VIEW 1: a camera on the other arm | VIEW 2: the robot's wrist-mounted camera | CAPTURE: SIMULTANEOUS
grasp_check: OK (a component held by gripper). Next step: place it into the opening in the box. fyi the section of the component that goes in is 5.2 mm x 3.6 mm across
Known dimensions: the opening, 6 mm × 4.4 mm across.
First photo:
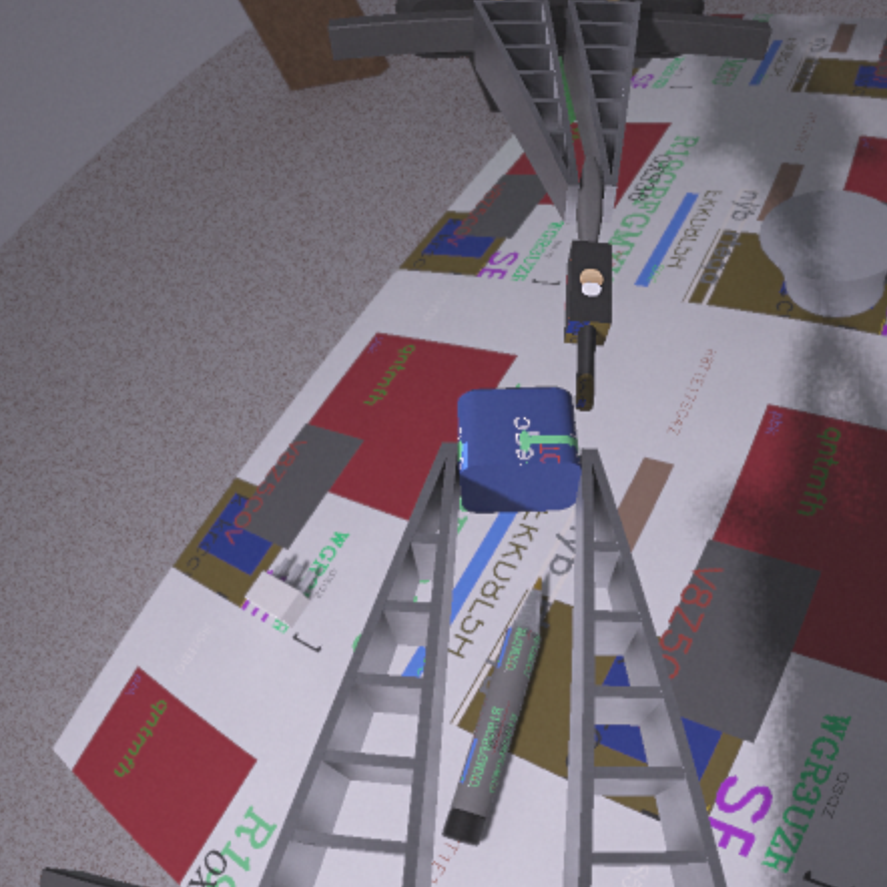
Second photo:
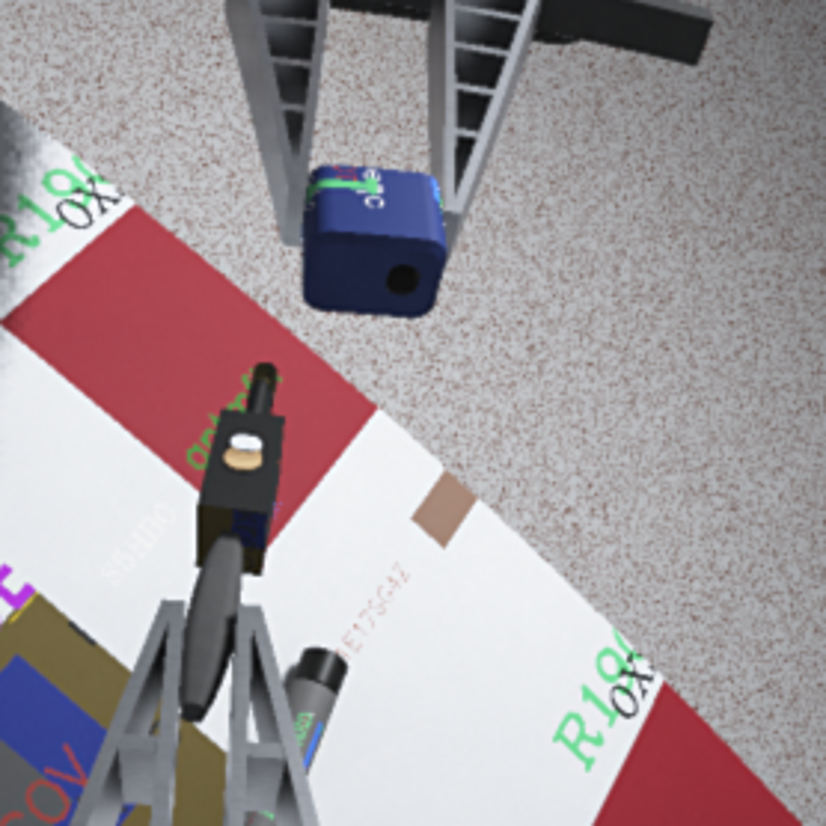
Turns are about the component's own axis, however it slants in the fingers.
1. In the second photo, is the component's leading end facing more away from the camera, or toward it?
Away
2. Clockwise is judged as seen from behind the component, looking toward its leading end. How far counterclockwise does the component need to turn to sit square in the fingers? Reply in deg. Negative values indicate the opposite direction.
-1
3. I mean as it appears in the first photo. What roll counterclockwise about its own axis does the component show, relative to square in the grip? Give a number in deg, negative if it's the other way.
-1
